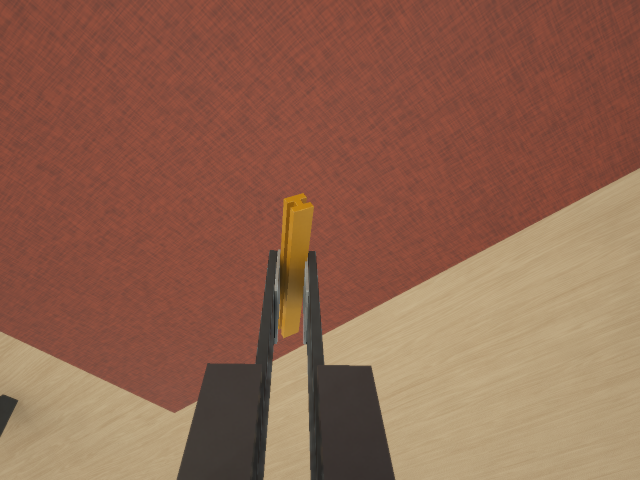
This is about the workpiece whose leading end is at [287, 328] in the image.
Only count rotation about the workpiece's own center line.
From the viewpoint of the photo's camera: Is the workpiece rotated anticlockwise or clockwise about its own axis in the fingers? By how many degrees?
28.1° anticlockwise
